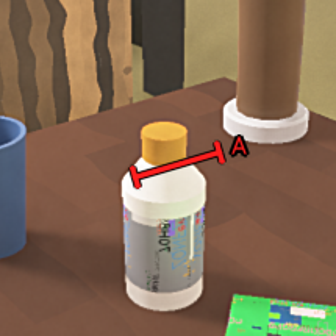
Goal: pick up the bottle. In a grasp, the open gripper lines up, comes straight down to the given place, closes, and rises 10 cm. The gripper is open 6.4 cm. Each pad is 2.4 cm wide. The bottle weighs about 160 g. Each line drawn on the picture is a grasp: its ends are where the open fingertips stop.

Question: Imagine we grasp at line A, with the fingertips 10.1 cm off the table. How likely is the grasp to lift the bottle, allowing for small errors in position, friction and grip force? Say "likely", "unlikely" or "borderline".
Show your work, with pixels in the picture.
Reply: Open fingertips: (135, 177) and (219, 152)
Way in: clear.
The fingers overlap it by 2.0 cm from their tips.
Width at the pads: 2.8 cm
Once gripped, the pads press on it head-on.
Weight: about 160 g
Center of mass: (164, 226), 0.7 cm horizontally from the middle of where it's gripped
The pads can hold that.
Answer: likely
